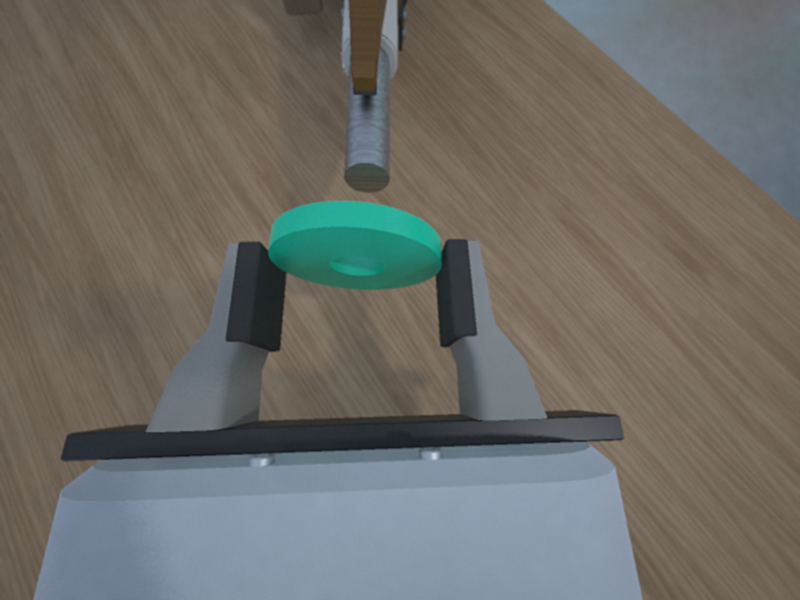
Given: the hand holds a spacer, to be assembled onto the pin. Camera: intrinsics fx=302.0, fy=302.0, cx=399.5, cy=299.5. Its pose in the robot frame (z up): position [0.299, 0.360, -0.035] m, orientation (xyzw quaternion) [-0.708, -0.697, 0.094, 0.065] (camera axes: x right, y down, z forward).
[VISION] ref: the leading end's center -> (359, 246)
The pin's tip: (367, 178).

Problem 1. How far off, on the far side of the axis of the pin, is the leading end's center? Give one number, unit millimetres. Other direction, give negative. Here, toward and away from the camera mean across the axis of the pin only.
-4.4
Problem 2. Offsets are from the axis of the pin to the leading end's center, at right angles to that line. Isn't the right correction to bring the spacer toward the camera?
No
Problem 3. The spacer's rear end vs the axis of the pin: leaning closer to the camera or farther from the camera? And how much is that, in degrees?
farther, 1°
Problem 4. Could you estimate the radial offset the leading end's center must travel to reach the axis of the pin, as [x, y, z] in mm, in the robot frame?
[0.2, 1.2, -4.7]
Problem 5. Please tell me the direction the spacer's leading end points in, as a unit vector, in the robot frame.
[-1.00, 0.03, -0.03]
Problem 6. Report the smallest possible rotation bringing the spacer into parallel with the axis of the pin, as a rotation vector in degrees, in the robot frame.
[0, -1, 2]
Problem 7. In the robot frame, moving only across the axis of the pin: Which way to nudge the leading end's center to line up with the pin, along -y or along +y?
+y
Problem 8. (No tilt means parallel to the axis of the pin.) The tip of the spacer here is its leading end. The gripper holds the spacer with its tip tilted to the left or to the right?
The tip is tilted to the right.
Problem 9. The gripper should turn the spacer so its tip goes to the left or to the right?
So the tip goes to the left.
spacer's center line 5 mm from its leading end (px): (358, 261)
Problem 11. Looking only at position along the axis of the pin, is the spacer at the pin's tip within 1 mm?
no
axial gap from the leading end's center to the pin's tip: 28.2 mm
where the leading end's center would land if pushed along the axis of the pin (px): (361, 169)
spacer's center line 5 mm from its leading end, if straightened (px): (358, 261)
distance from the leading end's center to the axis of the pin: 4.9 mm
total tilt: 2°
